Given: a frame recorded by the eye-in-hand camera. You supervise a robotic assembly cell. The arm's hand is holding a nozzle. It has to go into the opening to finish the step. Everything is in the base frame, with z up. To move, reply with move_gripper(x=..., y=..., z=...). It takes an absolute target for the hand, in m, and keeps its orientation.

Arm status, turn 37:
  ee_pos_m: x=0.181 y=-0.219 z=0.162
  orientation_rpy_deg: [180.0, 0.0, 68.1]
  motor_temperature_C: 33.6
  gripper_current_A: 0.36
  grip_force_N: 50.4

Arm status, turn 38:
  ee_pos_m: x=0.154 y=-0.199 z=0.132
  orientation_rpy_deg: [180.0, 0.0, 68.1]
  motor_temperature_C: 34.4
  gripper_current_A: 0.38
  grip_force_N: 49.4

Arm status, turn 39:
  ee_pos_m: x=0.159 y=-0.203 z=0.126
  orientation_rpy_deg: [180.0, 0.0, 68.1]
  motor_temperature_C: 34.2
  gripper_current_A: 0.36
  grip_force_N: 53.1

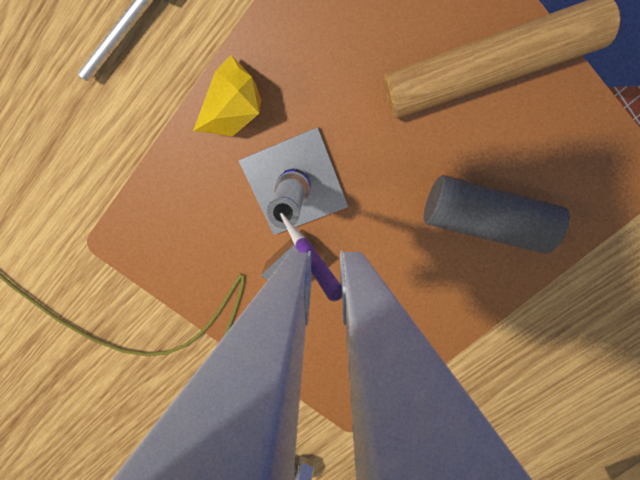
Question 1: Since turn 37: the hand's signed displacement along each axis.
x=-0.022 y=0.016 z=-0.036

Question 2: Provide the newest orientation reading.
[180.0, 0.0, 68.1]
